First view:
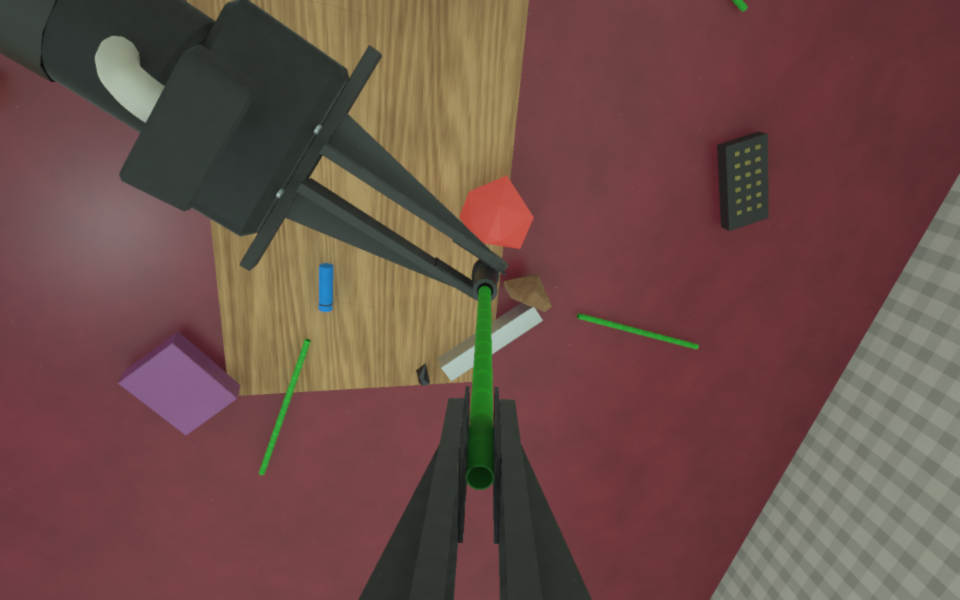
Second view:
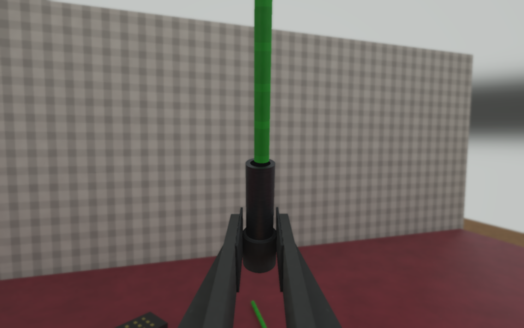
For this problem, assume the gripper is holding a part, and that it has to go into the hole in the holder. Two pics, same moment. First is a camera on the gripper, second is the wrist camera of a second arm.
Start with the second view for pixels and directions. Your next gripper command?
It's lined up and straight, so slide it straight in.
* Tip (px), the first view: [484, 292]
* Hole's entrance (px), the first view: [485, 290]
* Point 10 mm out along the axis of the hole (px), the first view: [484, 296]
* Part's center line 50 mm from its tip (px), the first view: [483, 323]
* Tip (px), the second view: [261, 160]
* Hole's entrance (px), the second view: [260, 163]
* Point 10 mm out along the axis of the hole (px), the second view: [260, 137]
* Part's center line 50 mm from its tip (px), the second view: [263, 14]
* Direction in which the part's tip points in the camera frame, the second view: [-0.01, 0.93, 0.38]
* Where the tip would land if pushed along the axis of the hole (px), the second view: [261, 162]
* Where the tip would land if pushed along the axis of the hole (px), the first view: [484, 291]
